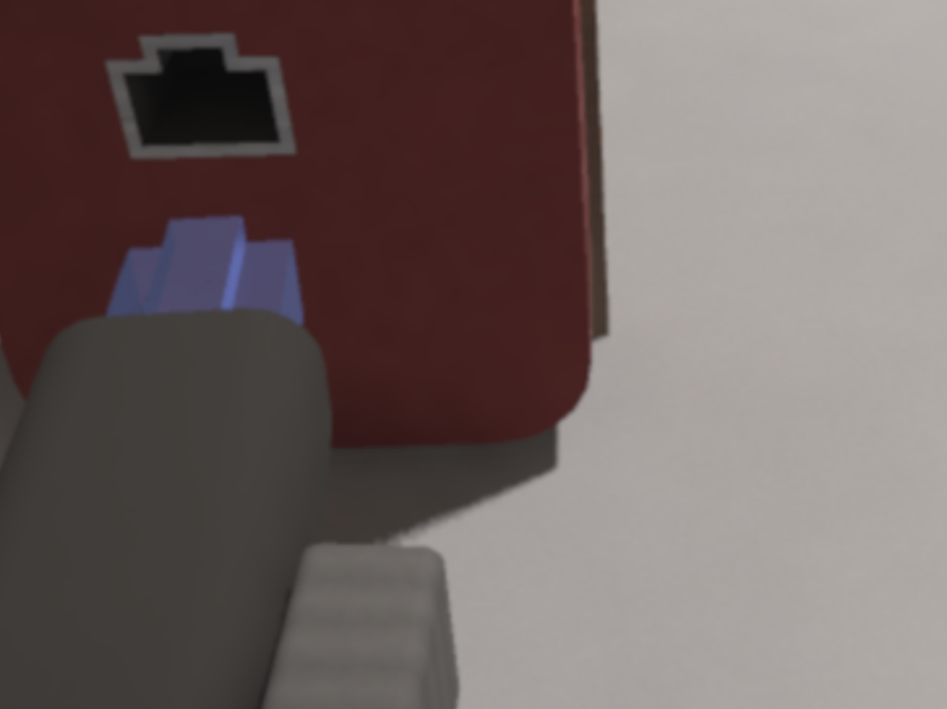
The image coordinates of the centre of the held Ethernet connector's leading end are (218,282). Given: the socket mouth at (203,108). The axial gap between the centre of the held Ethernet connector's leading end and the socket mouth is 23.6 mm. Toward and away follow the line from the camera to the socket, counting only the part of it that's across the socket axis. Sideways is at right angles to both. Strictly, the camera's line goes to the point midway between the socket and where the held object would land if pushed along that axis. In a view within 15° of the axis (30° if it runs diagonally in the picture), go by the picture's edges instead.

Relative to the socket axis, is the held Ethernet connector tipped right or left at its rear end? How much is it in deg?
right, 3°
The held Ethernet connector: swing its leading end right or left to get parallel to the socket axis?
right
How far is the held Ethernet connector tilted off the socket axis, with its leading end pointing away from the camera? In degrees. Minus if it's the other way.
+7
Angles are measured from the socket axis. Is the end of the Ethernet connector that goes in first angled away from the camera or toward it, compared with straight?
away
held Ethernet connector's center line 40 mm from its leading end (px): (129,667)
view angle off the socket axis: 32°
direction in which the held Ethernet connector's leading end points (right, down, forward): [-0.13, -0.54, 0.83]
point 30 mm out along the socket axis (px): (115,317)
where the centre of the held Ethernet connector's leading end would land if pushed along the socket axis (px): (271,124)
